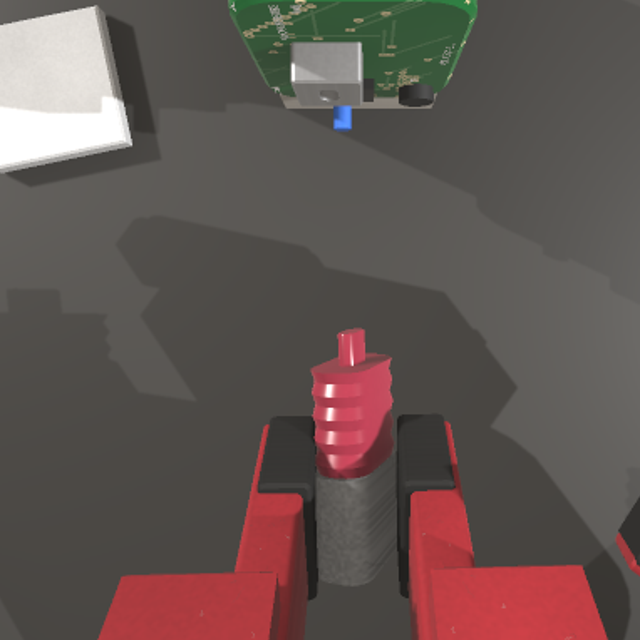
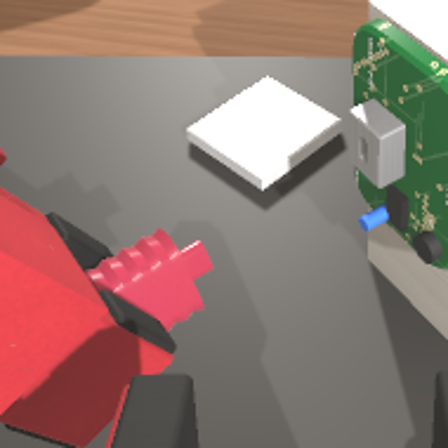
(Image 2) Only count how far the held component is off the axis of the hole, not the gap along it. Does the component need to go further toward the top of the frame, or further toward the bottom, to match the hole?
Further toward the top
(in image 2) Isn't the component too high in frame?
No
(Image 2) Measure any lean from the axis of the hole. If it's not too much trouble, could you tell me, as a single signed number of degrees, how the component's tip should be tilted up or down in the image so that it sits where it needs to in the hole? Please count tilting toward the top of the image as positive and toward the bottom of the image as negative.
-3°
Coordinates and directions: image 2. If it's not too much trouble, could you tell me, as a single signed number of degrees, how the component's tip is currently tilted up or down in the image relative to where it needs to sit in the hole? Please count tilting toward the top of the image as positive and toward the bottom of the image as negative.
+3°
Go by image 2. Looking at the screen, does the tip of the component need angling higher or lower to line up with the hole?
Lower
